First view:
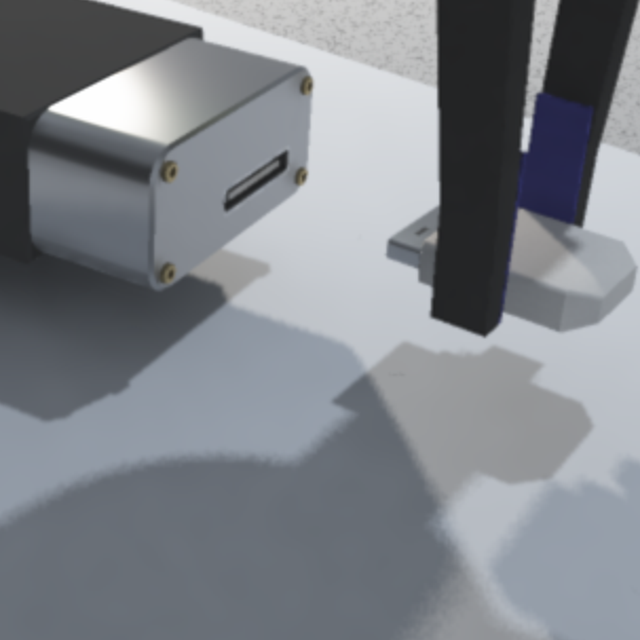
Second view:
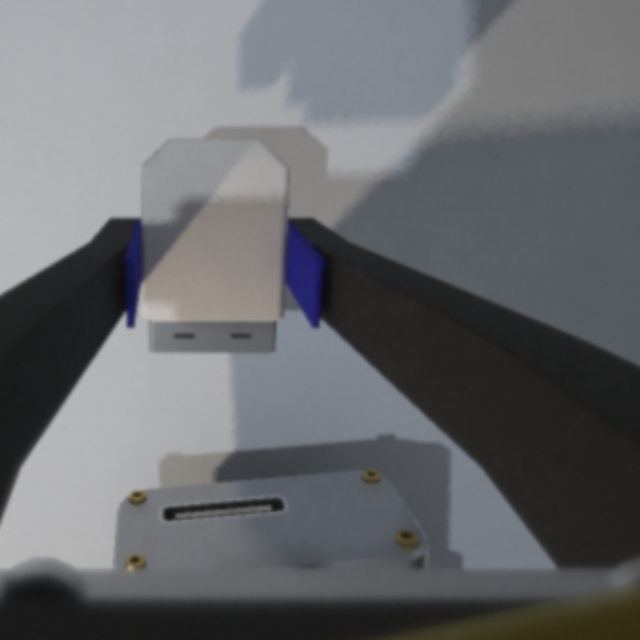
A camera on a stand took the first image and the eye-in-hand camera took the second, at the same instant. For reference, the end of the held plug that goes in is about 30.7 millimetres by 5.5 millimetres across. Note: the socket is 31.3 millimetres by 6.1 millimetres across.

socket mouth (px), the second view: (223, 509)
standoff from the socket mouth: 44.1 mm
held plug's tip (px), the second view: (211, 348)
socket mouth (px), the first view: (257, 180)
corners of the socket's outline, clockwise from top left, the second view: (162, 507), (281, 496), (286, 510), (162, 521)
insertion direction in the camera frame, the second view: [0.08, 0.97, 0.21]
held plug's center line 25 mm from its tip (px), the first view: (514, 259)
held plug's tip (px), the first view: (418, 226)
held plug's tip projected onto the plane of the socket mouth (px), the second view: (223, 509)
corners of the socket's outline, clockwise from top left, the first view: (224, 191), (289, 147), (287, 169), (223, 214)
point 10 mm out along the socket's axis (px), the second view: (220, 474)
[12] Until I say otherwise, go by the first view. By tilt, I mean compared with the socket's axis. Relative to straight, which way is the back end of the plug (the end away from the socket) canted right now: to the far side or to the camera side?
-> Camera side
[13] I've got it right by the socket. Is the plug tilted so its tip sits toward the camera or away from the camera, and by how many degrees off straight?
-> Tip away from the camera, 4°
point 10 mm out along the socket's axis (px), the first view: (292, 190)
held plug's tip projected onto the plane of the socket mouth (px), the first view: (257, 179)
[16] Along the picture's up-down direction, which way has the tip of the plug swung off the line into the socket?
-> Upward
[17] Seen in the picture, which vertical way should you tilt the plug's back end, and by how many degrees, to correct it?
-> Up, 2°
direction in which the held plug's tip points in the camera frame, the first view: [-0.84, -0.29, 0.45]
